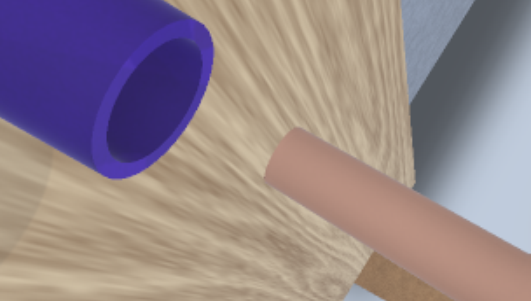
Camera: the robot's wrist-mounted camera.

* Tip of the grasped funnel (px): (283, 155)
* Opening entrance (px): (157, 101)
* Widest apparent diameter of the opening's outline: 142 px
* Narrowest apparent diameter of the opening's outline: 68 px
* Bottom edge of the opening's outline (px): (120, 162)
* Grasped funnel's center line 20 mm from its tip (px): (387, 216)
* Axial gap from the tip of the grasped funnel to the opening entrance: 18.6 mm
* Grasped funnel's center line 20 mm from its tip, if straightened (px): (387, 216)
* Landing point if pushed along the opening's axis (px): (182, 96)

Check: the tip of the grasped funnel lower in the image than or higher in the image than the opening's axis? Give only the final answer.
Higher

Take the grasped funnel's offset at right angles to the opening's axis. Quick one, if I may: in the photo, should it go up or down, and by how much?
Down, 2.8 mm

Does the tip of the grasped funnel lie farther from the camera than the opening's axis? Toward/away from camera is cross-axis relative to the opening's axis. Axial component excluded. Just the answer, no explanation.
Yes

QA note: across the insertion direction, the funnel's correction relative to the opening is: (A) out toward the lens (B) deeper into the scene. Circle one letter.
A
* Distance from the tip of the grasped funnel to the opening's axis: 7.1 mm
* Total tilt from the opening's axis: 0 deg
